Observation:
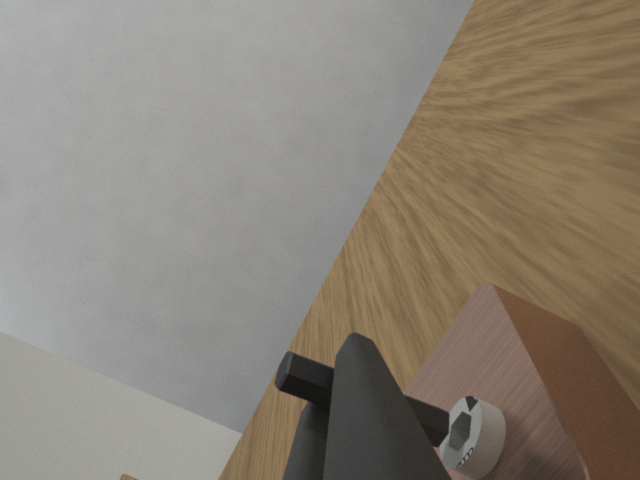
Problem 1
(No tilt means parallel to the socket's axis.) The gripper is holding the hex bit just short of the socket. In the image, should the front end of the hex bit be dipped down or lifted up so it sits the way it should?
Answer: down
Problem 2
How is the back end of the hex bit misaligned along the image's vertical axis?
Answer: Tilted down
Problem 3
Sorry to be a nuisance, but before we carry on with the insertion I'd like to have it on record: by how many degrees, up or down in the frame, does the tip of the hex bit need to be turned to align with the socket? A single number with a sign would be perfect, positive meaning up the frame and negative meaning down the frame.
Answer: -3.3°
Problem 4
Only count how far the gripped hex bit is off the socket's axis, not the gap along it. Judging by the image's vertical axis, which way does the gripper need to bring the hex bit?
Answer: Up
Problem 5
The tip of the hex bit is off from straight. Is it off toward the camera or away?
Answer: away
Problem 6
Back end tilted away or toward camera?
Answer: toward
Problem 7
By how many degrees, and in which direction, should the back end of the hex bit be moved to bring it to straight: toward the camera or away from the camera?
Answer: 3.4°, away from the camera
